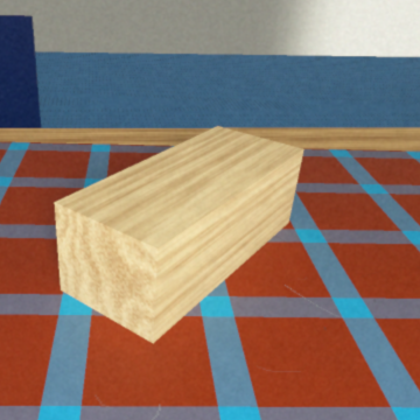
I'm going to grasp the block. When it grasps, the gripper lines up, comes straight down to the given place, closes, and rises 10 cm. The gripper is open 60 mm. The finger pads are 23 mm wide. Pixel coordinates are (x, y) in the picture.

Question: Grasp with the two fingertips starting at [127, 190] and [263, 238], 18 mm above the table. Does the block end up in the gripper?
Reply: Yes.
